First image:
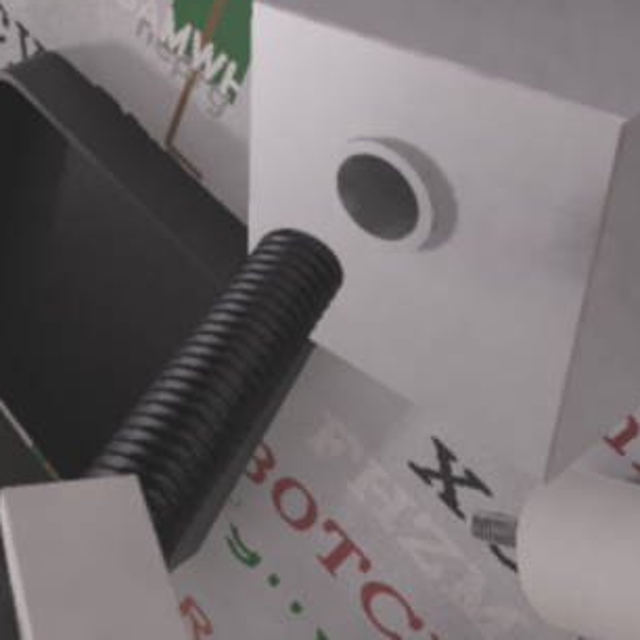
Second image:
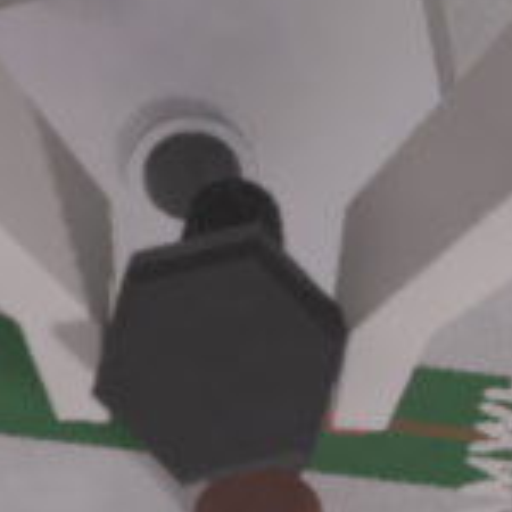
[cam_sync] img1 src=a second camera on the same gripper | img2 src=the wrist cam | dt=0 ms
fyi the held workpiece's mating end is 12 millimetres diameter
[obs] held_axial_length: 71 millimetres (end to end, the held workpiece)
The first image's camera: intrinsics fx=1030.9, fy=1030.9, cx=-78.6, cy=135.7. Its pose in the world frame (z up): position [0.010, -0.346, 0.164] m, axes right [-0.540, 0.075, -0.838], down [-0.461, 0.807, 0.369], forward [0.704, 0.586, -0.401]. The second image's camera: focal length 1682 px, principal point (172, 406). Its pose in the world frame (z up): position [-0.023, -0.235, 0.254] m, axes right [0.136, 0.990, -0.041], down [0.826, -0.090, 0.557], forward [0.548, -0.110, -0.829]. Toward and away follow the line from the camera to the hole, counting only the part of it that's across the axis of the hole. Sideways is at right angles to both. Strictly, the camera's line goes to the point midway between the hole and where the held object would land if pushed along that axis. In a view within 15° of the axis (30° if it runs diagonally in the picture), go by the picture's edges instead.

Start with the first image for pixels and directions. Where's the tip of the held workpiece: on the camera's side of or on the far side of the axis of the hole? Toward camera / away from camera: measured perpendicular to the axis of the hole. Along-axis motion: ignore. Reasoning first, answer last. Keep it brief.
The first image: tip at (301, 262), hole at (376, 197)
The second image: tip at (234, 224), hole at (192, 177)
Let g be the gap along the axis, d the offset away from the first image's camera, and s the offset downward in the first image
s ≈ 2.2 mm
In the first image it looks 12.5 mm out along the axis: 0.73 g + 0.68 d - 0.01 s = 12.5
In the second image it looks 5.5 mm across the axis (right is positive): 0.93 d + 0.37 s = 5.5
Solving: g = 12.5 mm, d = 5.0 mm
Answer: far side

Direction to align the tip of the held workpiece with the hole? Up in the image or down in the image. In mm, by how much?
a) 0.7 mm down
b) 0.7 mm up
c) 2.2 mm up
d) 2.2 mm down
c

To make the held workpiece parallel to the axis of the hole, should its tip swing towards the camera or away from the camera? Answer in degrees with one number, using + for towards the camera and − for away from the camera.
9
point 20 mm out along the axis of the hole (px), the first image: (270, 259)
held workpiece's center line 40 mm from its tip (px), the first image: (152, 477)
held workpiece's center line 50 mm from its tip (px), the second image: (224, 312)
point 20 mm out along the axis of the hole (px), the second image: (186, 253)
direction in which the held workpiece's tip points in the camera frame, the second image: [0.05, -0.27, 0.96]
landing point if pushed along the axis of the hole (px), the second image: (235, 178)
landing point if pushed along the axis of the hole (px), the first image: (363, 224)
